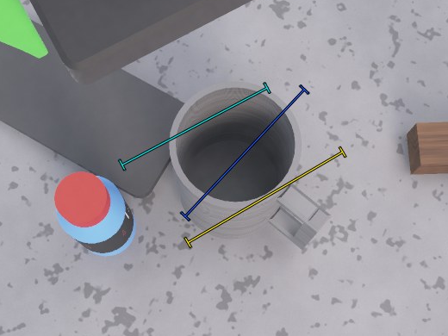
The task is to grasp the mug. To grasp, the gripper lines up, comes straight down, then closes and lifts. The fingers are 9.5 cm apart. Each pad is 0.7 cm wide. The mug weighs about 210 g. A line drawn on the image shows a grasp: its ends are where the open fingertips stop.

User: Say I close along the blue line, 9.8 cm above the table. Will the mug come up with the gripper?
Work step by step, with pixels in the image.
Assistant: Open fingertips: [185, 216] and [304, 89]
Way in: clear.
The fingers overlap it by 0.4 cm from their tips.
Width at the pads: 6.8 cm
Once gripped, the pads press on it head-on.
Weight: about 210 g
Center of mass: [241, 177], 0.3 cm horizontally from the middle of where it's gripped
The pads can hold that.
Answer: Yes
